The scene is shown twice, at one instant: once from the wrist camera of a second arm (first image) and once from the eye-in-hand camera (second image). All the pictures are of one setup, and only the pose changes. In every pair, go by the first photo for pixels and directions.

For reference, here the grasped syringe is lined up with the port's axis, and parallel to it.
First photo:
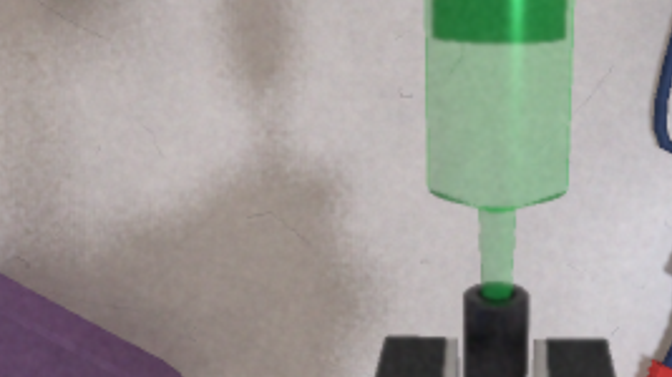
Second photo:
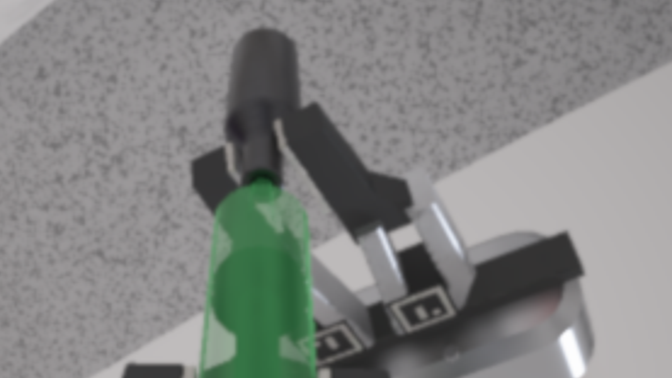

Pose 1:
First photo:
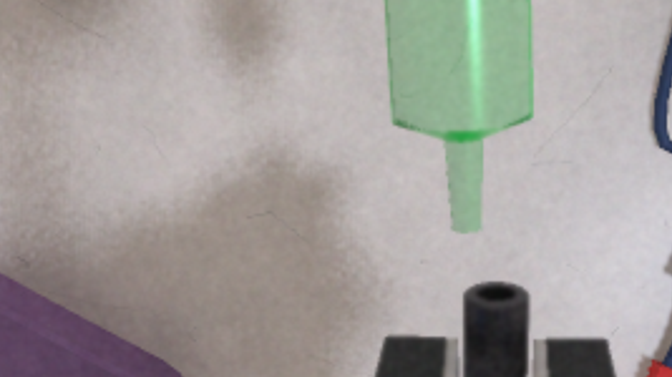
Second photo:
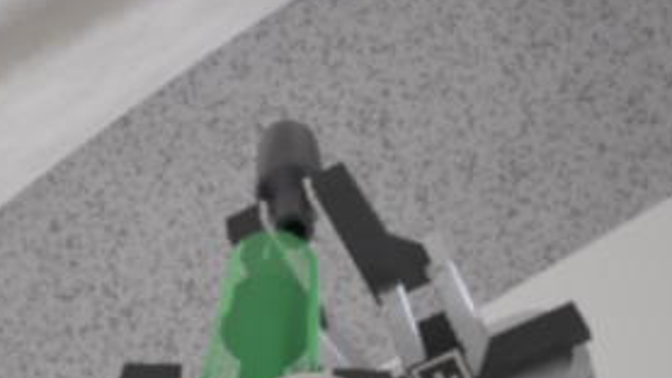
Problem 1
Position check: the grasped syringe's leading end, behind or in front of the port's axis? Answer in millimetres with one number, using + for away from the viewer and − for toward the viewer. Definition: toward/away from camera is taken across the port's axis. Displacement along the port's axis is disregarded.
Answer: 1.8
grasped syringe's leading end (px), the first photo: (467, 228)
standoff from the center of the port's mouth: 9.2 mm

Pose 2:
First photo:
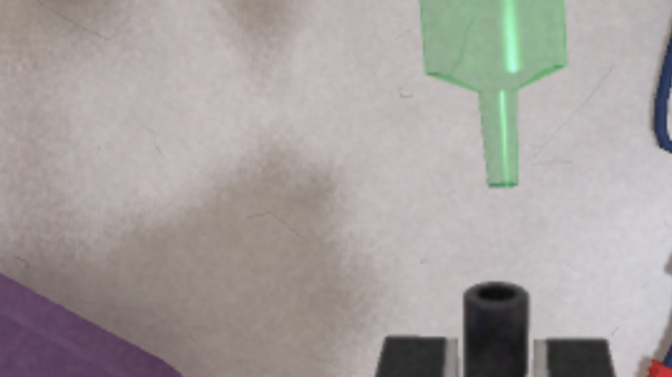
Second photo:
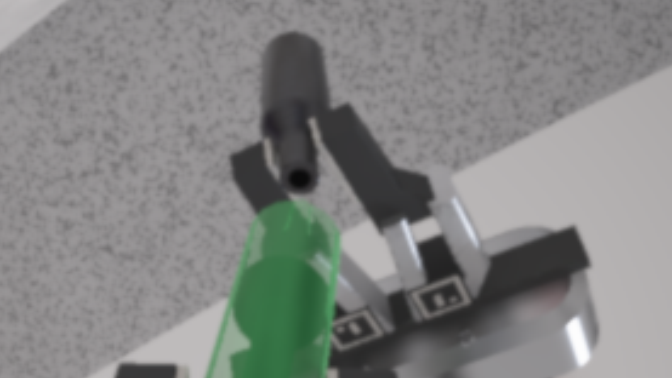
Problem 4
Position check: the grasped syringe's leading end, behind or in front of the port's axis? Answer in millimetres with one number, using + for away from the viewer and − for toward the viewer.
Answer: 1.3
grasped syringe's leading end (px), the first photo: (503, 185)
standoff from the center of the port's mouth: 15.8 mm

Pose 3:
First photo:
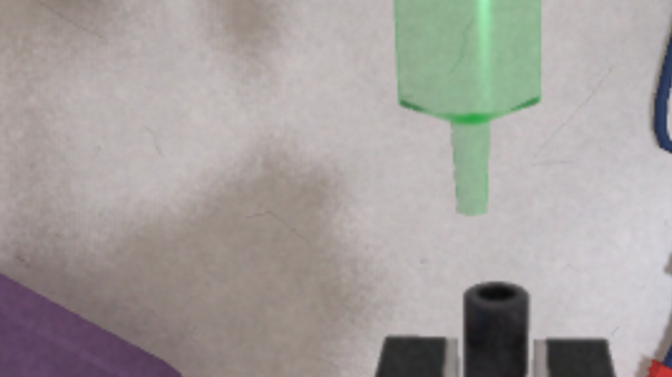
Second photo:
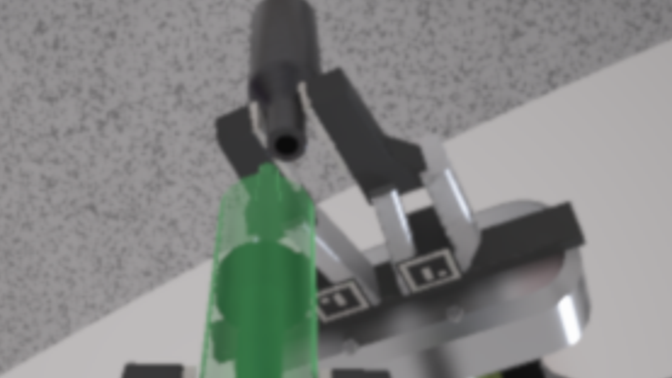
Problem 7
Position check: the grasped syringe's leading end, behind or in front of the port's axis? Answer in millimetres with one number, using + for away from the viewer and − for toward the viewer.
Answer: 1.8
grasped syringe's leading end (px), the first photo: (472, 210)
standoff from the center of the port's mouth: 11.8 mm

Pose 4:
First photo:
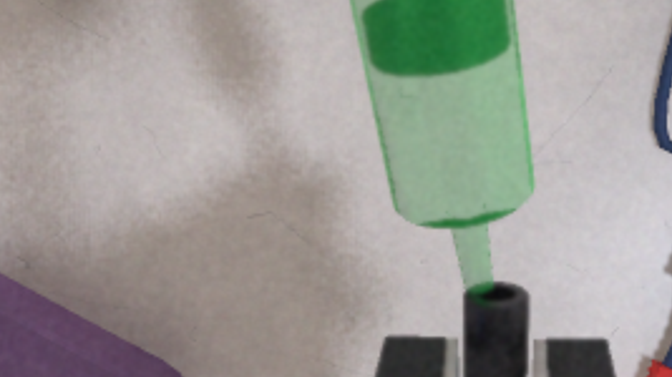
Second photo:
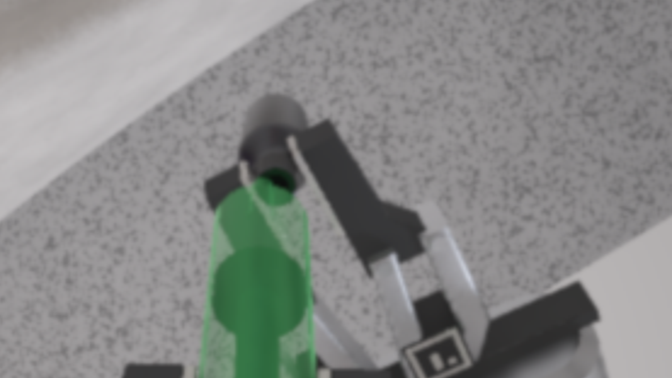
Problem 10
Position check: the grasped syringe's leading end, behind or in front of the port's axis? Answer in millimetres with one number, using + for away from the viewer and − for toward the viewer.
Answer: 1.7
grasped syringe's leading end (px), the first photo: (478, 284)
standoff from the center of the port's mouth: 0.7 mm

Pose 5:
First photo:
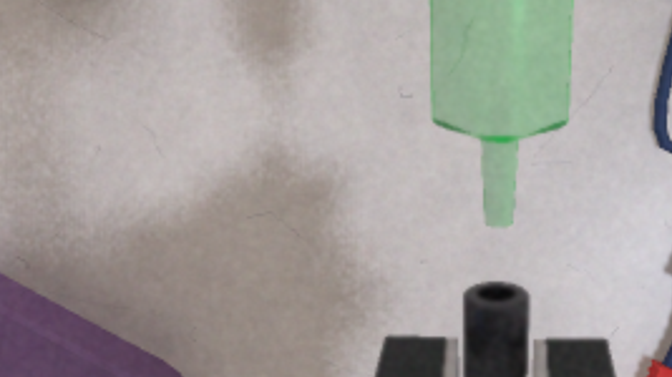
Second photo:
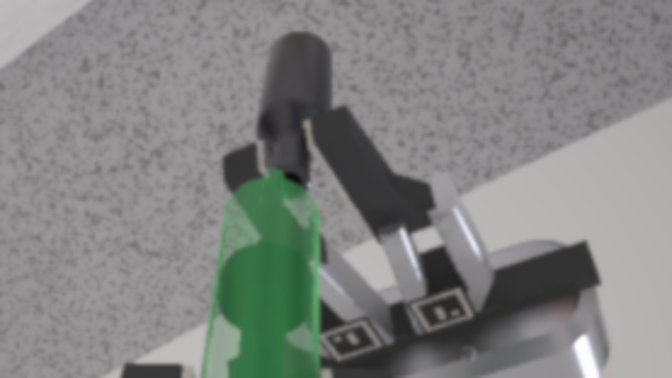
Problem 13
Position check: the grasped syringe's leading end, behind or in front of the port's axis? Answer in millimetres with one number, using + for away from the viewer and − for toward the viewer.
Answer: 6.8
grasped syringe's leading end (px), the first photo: (498, 222)
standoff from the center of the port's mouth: 8.4 mm
